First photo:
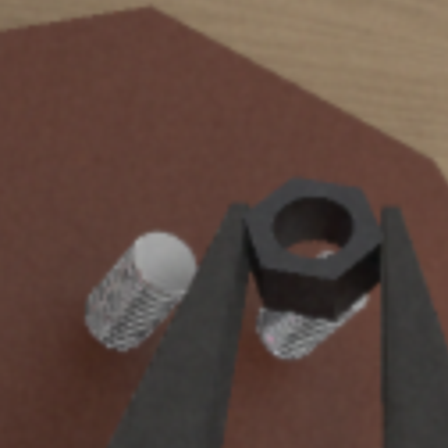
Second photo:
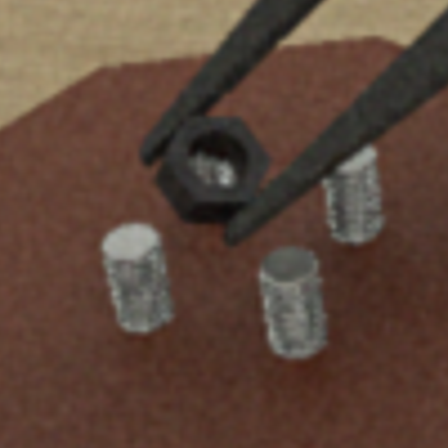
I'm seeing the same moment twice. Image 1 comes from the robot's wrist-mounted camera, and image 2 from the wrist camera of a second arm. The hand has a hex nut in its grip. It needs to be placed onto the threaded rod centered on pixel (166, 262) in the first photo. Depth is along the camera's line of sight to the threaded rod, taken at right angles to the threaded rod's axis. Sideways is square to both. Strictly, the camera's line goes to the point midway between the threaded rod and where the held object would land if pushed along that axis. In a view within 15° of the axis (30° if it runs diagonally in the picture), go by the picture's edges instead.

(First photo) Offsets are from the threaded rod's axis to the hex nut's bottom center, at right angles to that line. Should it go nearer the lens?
Yes

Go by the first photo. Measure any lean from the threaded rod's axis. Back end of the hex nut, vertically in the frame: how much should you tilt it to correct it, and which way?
30°, down

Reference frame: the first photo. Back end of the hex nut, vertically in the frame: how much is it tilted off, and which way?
30°, up

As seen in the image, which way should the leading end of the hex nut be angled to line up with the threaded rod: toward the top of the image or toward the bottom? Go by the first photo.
top

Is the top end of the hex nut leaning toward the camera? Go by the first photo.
Yes

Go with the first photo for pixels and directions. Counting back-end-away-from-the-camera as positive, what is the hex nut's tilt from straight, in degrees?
-14 degrees

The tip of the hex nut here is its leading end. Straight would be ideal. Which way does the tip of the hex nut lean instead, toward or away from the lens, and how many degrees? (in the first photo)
Away from the lens, 14°

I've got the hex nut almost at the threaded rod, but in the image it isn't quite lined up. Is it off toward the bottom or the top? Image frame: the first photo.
bottom
